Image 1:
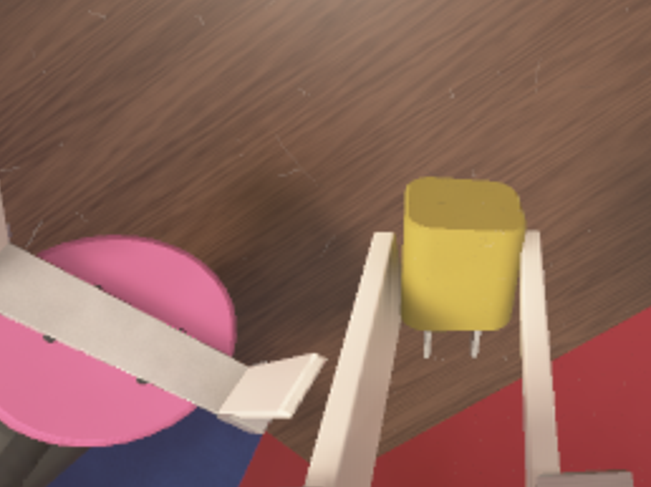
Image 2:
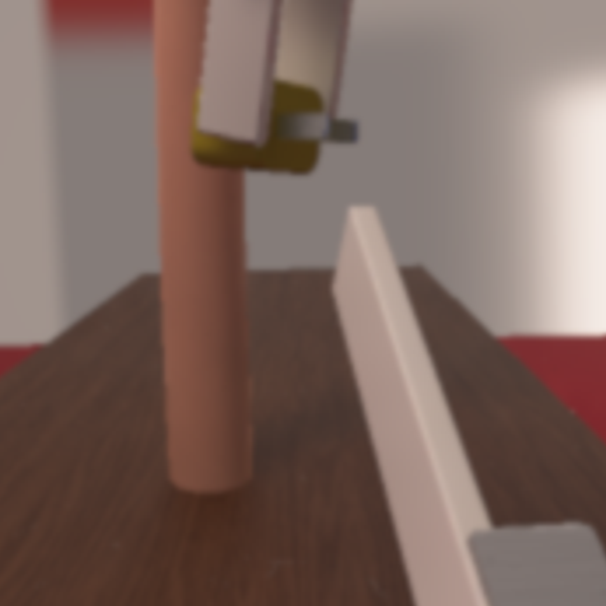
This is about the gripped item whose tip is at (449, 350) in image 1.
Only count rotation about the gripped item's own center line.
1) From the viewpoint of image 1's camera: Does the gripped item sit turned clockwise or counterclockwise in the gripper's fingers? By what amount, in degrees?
7° counterclockwise
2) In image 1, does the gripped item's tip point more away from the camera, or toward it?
Away
